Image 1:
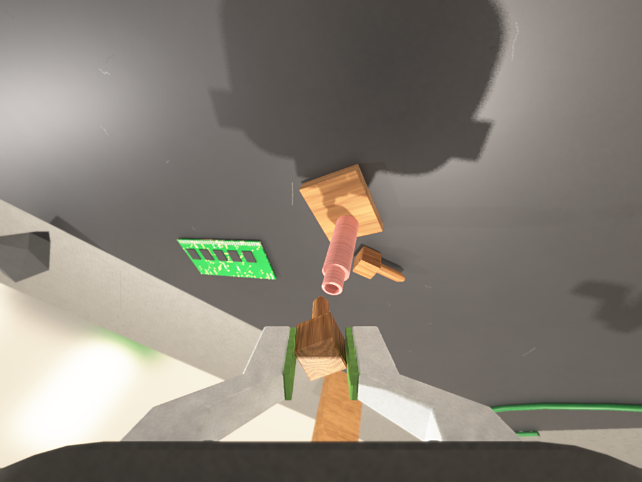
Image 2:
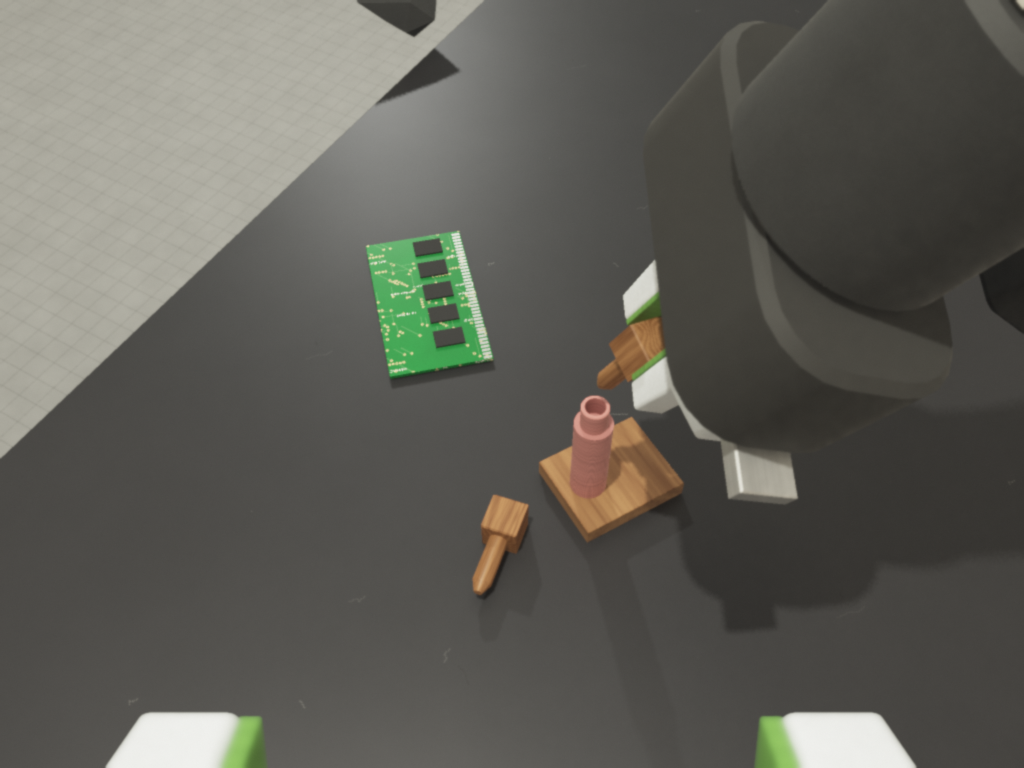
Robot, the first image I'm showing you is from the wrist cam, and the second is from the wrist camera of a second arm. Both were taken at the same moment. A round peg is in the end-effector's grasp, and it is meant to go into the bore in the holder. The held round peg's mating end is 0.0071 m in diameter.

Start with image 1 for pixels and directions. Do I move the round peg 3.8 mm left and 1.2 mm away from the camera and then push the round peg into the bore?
No. That move goes the wrong way. Tilt the round peg's rear end 9° left and 25° away from the camera, pivoting on its leading end. Shift the round peg 3.8 mm right and 1.2 mm away from the camera. Then slide it straight in.
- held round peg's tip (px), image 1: (320, 298)
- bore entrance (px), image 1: (331, 288)
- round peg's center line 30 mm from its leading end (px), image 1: (320, 346)
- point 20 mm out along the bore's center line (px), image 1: (322, 326)
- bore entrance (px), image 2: (595, 406)
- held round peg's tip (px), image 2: (600, 384)
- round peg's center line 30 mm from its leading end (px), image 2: (646, 347)
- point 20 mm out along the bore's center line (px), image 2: (599, 371)
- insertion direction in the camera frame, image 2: [0.01, 0.60, 0.80]
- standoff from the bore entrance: 7.7 mm
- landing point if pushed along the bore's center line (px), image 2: (599, 398)
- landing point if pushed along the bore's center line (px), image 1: (324, 285)

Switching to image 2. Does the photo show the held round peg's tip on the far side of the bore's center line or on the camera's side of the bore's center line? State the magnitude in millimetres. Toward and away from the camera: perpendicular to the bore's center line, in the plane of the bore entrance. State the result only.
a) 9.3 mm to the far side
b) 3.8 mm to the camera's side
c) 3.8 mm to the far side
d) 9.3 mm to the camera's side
c

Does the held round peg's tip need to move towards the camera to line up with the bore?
yes

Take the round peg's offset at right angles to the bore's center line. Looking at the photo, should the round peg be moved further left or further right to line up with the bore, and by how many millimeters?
Further left, 1.1 mm

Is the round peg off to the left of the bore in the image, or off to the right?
It's off to the right.
